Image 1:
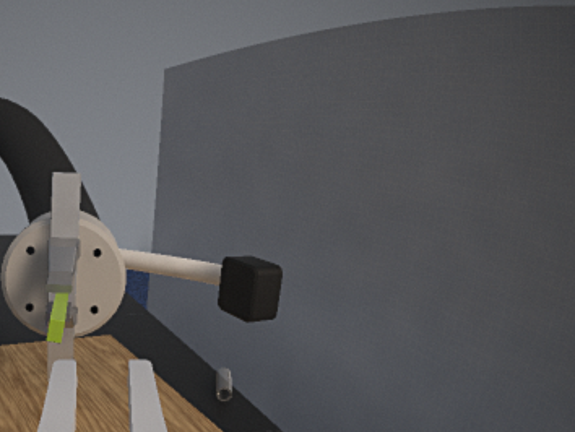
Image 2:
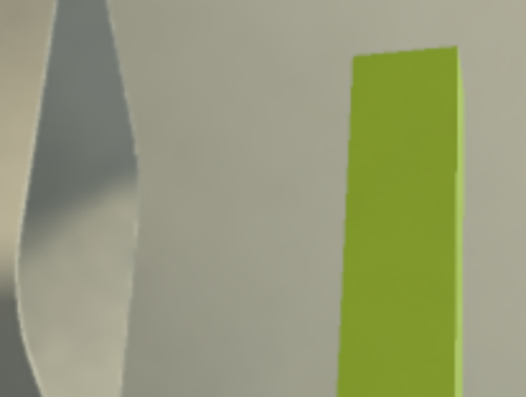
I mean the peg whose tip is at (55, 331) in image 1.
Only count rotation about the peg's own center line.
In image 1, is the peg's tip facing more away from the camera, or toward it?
toward
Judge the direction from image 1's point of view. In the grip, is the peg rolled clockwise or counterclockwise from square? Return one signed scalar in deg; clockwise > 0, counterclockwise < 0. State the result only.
+8
